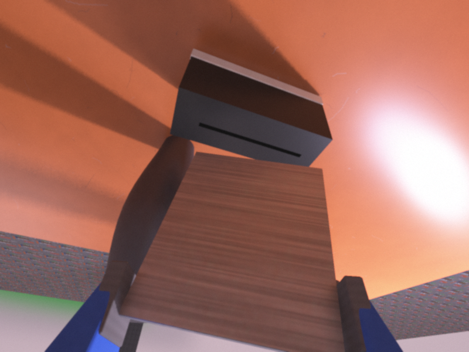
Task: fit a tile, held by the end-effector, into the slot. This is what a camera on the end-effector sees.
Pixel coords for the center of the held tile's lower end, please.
x=257, y=161
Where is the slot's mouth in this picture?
x=252, y=140
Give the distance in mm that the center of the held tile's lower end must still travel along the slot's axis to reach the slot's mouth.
24.8 mm
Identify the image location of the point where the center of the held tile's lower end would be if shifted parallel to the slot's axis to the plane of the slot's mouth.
x=257, y=132
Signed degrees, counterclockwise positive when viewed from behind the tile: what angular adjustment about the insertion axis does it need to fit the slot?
-18
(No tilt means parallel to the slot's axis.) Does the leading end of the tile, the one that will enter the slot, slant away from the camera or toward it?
away
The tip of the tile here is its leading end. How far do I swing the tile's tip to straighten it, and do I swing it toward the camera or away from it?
7°, toward the camera
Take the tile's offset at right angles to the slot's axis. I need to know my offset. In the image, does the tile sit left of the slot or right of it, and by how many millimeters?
Right of it, 3.2 mm
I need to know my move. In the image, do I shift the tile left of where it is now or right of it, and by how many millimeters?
Left of it, 3.2 mm
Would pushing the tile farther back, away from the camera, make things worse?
No
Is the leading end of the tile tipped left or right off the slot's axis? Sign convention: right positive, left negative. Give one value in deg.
6
